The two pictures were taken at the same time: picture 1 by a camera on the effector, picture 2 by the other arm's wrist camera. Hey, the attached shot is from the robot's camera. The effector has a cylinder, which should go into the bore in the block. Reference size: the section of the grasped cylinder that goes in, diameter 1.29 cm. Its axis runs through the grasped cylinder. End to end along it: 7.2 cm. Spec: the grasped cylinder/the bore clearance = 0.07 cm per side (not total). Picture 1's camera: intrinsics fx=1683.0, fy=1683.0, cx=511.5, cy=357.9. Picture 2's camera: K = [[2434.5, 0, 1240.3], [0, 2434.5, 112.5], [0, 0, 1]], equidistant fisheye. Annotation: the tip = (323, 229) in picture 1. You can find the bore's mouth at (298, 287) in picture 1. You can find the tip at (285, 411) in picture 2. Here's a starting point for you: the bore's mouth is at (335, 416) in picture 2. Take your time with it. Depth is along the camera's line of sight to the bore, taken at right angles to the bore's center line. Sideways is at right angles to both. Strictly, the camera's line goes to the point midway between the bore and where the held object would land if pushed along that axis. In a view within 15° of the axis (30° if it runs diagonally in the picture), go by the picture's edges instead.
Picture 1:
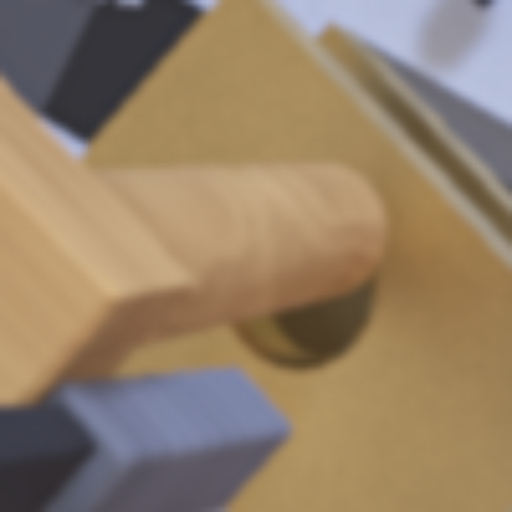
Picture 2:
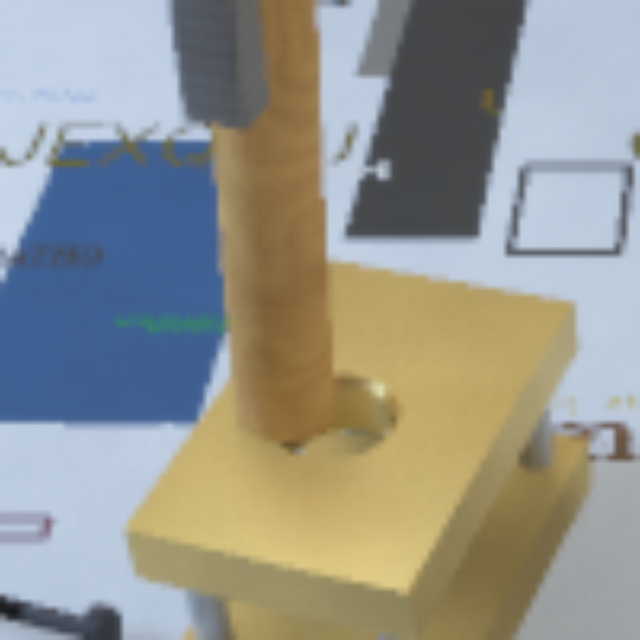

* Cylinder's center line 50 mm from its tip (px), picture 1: (74, 266)
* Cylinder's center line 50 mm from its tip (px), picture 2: (263, 42)
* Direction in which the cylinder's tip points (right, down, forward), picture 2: [-0.14, 0.89, 0.43]
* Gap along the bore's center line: 0.9 mm
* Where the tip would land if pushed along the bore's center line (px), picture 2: (286, 417)
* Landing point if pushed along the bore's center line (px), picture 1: (326, 230)
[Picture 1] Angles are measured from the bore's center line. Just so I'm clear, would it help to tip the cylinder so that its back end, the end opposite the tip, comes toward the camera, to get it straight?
No
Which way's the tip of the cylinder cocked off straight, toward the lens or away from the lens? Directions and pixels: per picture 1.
Away
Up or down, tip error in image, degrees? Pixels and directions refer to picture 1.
Up 6°
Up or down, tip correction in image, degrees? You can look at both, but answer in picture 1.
Down 6°
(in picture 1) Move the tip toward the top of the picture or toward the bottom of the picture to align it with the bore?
Down
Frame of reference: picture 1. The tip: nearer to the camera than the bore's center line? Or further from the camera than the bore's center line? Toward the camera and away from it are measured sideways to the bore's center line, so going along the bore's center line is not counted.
Nearer
